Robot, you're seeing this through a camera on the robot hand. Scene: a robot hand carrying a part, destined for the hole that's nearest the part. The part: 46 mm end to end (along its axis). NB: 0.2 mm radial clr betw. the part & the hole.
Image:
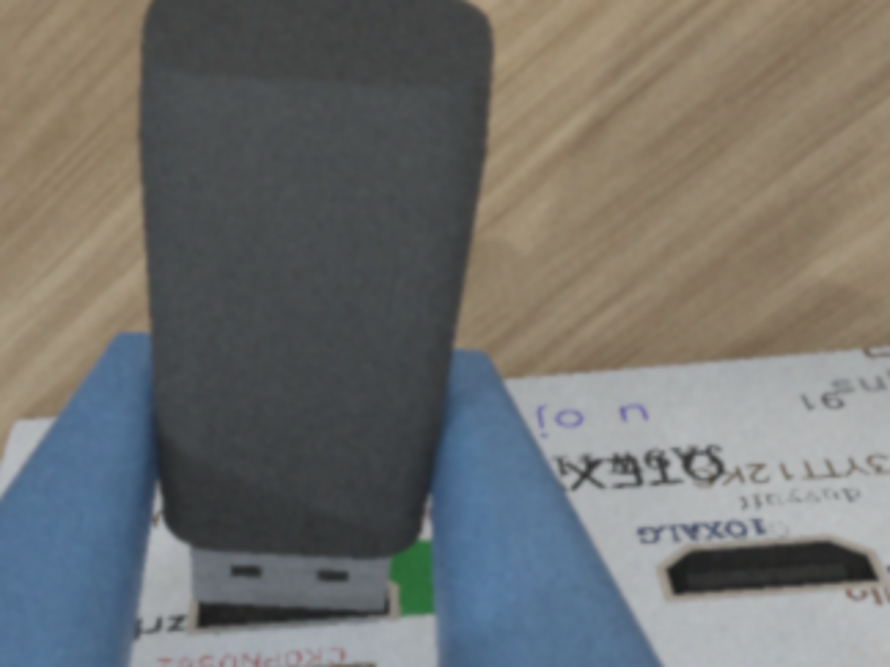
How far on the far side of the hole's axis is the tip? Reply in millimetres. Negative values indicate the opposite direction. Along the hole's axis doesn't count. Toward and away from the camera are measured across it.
0.1

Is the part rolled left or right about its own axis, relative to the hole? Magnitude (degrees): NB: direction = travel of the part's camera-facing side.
left, 2°

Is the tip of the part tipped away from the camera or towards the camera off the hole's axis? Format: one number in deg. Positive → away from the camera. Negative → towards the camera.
14

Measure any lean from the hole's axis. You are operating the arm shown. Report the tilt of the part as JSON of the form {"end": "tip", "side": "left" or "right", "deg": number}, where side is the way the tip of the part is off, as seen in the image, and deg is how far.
{"end": "tip", "side": "left", "deg": 7}

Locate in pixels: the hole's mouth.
(292, 600)

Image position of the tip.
(288, 583)

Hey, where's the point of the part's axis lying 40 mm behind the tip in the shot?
(312, 132)

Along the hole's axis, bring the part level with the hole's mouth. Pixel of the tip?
(291, 599)

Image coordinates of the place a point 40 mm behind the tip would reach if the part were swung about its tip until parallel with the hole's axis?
(206, 55)
